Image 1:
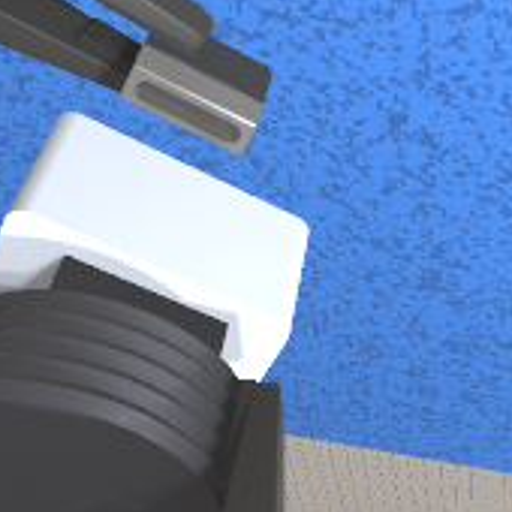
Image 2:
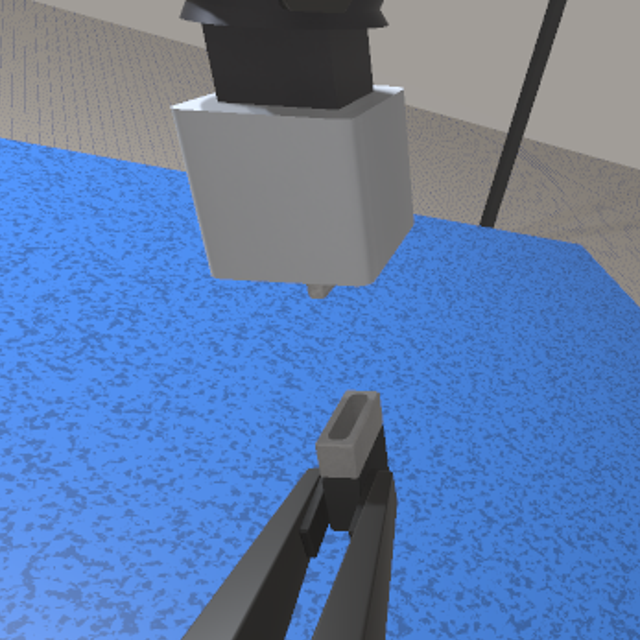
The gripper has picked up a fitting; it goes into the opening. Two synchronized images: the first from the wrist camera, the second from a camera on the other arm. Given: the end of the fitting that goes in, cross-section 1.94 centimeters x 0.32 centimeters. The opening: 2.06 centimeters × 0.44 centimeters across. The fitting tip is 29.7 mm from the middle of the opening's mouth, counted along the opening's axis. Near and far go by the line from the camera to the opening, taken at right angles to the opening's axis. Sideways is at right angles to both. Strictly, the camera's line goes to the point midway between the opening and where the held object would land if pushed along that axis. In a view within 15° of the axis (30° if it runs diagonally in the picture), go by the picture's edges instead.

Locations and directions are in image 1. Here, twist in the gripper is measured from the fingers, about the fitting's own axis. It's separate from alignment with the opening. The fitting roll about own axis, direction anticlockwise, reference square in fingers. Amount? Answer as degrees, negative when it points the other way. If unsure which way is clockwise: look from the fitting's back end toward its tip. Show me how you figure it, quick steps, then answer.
Across its tip, its midline runs from (118, 180) to (220, 228)
Square in the fingers, that would run from (115, 202) to (224, 207)
So it's rolled about 29° clockwise
Final answer: -29
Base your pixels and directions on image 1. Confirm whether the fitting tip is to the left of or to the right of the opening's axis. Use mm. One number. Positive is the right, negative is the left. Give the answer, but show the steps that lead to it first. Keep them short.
Tip at (170, 204), opening at (188, 112)
Gap along the axis ≈ 29.7 mm
Pushed straight in, it lands at (202, 116)
Its miss has a component of 13.7 px to the right
Scale that way ≈ 5.67 px/mm
Offset = 13.7 / 5.67 = 2.4 mm
Final answer: 2.4
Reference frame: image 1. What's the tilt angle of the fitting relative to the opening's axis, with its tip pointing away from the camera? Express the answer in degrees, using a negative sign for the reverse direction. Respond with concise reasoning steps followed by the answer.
If it were straight, the fitting would be seen about 37° from end-on
It's seen about 37° from end-on
Its back end leans 37 - 37 = 0°
Final answer: 0
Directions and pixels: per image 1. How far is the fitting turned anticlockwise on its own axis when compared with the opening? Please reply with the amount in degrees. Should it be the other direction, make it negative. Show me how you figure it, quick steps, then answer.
Across its tip, its midline runs from (118, 180) to (220, 228)
Matched to the opening, that would run from (118, 180) to (220, 228)
So it's rolled about 0°
Final answer: 0
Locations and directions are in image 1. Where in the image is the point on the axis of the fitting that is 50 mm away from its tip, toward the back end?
(98, 408)
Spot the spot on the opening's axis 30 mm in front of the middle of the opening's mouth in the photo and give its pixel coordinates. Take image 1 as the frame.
(155, 202)
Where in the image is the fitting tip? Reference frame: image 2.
(329, 282)
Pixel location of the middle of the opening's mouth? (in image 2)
(349, 415)
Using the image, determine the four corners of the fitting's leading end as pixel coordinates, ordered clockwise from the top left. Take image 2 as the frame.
(334, 267), (349, 268), (324, 299), (307, 298)
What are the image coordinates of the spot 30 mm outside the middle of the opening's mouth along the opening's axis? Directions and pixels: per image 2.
(329, 285)
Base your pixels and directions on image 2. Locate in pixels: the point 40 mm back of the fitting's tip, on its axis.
(296, 56)
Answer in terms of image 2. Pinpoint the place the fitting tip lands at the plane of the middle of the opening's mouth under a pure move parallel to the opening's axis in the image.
(349, 410)
